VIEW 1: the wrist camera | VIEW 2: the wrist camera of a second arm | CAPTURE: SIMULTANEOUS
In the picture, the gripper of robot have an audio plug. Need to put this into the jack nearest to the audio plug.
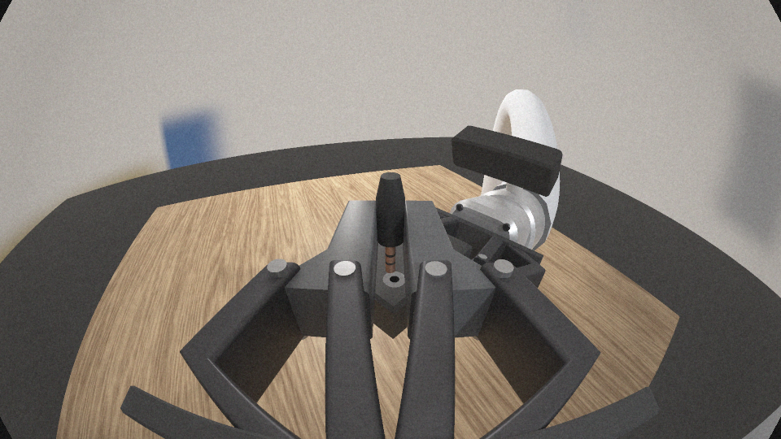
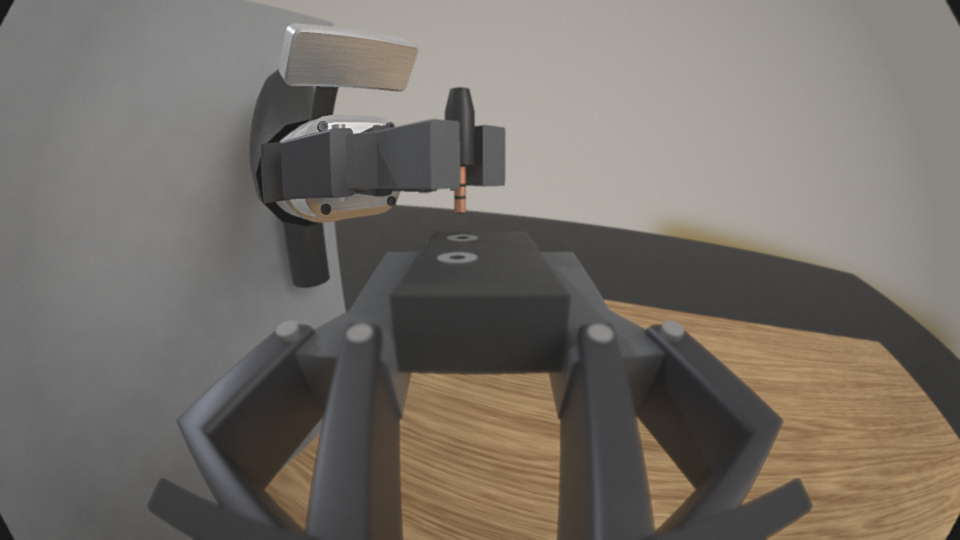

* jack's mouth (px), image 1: (394, 279)
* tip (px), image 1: (390, 271)
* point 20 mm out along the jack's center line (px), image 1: (395, 236)
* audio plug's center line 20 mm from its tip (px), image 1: (390, 223)
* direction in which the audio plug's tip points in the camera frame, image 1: [0.00, 0.85, 0.52]
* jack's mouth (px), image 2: (462, 237)
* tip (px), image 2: (460, 213)
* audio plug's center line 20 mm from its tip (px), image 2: (459, 144)
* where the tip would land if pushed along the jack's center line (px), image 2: (460, 235)
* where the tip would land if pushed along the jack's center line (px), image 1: (390, 284)

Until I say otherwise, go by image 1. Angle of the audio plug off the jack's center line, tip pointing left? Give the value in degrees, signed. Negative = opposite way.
0.0

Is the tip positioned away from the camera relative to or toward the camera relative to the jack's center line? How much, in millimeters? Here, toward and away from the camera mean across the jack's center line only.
toward, 3 mm

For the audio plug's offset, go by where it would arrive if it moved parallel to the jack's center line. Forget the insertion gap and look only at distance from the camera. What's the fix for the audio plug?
Move it away from the camera.

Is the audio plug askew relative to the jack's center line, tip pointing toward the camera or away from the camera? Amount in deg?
0.0°

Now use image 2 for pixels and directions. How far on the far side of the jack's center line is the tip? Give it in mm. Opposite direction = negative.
3

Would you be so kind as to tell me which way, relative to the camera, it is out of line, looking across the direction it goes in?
Away from the camera

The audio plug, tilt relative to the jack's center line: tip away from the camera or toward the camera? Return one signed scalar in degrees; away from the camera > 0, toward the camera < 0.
0.0
